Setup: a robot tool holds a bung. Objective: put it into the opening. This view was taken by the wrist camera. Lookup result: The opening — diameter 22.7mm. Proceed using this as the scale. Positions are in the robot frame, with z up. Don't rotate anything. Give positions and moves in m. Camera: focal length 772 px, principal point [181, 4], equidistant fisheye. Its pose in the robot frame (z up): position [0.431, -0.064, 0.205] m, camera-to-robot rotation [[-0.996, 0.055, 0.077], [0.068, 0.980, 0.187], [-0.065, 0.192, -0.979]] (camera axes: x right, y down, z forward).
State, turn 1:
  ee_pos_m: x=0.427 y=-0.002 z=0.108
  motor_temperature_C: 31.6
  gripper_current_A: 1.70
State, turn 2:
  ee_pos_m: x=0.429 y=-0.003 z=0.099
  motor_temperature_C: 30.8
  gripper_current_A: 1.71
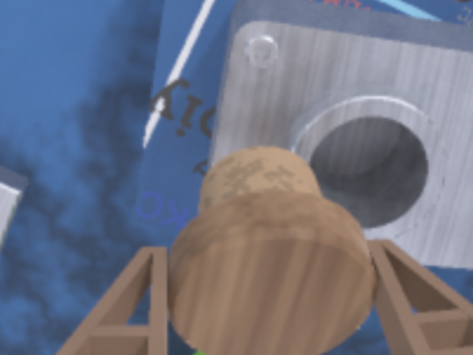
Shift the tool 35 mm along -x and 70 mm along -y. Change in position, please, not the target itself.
x=-0.035 y=-0.070 z=0.000

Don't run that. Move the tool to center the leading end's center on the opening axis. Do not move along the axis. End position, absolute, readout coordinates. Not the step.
x=0.409 y=-0.001 z=0.099

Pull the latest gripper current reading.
1.71 A

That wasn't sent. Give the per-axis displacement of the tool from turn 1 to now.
x=0.002 y=-0.001 z=-0.009
